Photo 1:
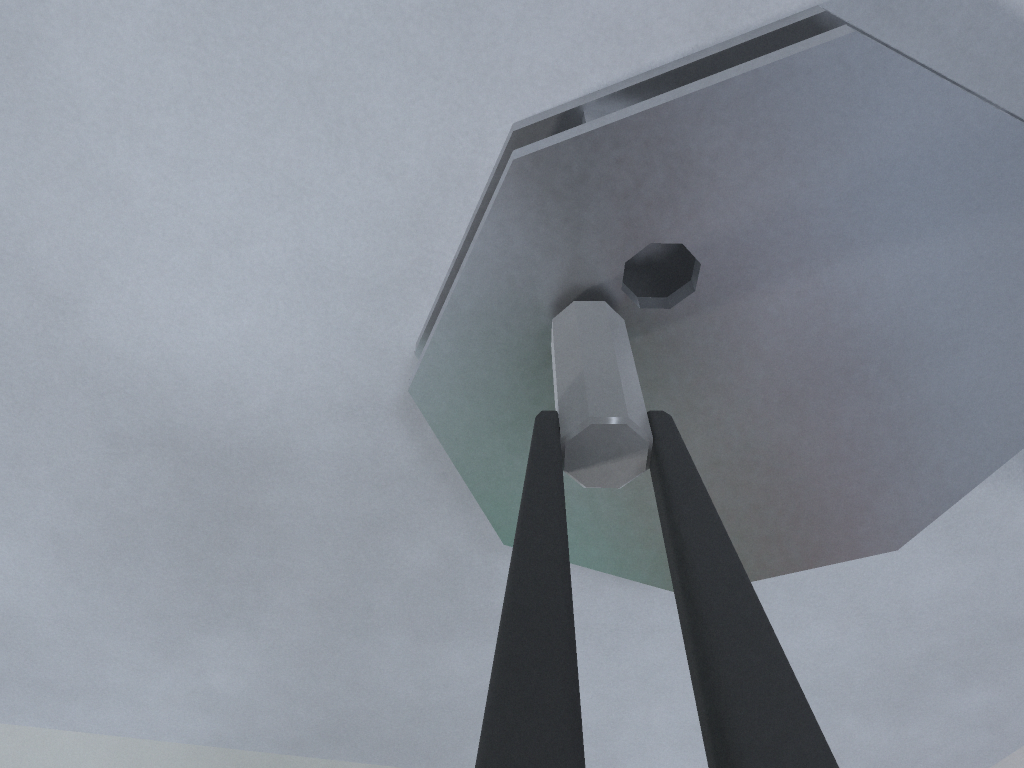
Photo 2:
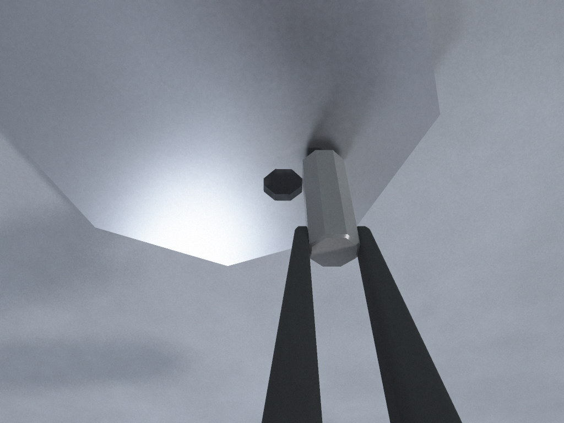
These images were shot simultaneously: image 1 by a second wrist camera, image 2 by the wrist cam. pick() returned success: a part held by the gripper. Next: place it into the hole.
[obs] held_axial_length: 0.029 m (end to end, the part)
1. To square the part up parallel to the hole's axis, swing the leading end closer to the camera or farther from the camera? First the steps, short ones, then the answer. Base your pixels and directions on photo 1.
Leading end at (586, 330)
20 mm back along its center line: (599, 412)
If it were straight, that would be at (599, 424)
The difference has a component of 11.7 px closer to the camera
At about 6.06 px/mm, that's 11.7 / 6.06 = 1.9 mm
Its back end leans asin(1.9 / 20) = 5° that way, so its leading end points farther from the camera
Answer: Closer
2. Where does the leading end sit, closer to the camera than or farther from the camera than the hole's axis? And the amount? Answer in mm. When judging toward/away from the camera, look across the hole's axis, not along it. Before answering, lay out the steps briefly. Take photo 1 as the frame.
Photo 1: leading end at (586, 330), hole at (660, 277)
Photo 2: leading end at (322, 165), hole at (283, 185)
Let g be the gap along the axis, d the offset away from photo 1's camera, and s the offset to the right in photo 1
s ≈ -11.7 mm
In photo 1 it looks 4.1 mm out along the axis: 0.54 g + 0.84 d + 0.09 s = 4.1
In photo 2 it looks -5.1 mm out along the axis: 0.58 g - 0.78 d + 0.22 s = -5.1
Solving: g = 2.1 mm, d = 4.8 mm
Answer: 4.8 mm farther
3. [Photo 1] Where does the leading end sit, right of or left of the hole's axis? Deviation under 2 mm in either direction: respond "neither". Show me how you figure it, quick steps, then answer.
Leading end at (586, 330), hole at (660, 277)
Gap along the axis ≈ 2.0 mm
Pushed straight in, it lands at (585, 322)
Its miss has a component of 82.8 px left
Scale that way ≈ 7.07 px/mm
Offset = 82.8 / 7.07 = 11.7 mm
Answer: Left
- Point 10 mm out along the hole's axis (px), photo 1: (672, 317)
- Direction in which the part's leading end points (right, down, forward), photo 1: [0.01, -0.55, 0.83]
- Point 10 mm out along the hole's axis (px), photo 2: (283, 208)
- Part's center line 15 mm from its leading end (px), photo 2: (327, 206)
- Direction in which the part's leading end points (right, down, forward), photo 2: [-0.01, -0.71, 0.71]
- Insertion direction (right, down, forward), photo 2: [0.00, -0.64, 0.77]
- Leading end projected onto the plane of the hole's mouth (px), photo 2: (321, 160)
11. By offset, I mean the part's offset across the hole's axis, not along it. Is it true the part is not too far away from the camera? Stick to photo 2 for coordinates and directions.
Yes
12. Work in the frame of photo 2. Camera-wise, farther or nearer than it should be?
Nearer
